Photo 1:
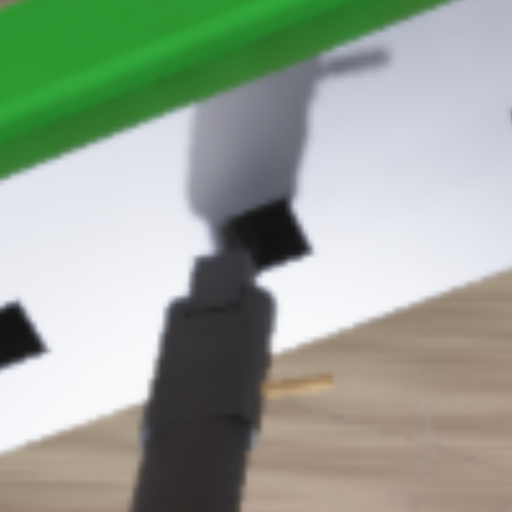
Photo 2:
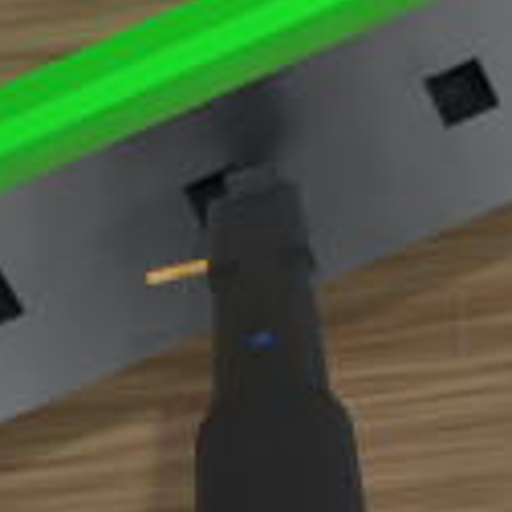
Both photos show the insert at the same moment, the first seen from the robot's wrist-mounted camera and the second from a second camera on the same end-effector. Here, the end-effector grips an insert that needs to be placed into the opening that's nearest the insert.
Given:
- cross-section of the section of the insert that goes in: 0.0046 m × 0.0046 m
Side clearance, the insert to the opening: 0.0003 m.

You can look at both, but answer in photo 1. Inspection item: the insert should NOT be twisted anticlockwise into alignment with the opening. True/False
False

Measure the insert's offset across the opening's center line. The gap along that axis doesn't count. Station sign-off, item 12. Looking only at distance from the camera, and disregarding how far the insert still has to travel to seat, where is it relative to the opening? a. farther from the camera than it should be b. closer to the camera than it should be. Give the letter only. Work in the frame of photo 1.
a

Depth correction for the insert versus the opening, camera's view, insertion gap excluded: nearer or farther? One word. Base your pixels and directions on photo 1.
nearer

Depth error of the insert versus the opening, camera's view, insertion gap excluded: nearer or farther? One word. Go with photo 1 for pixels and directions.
farther

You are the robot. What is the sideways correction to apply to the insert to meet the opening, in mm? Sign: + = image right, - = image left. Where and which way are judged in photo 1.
+2.7 mm

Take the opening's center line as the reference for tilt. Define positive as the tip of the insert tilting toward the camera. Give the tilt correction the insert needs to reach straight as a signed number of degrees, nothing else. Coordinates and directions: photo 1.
-7

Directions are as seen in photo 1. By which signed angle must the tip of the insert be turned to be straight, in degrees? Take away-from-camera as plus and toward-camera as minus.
+7°

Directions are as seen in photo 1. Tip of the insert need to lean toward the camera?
No

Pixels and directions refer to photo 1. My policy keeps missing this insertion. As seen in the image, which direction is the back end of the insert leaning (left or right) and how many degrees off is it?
Right, 2 degrees

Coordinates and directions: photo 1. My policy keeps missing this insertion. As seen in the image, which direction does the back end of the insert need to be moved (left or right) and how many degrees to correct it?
Left, 2 degrees

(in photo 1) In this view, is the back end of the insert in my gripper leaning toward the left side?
No
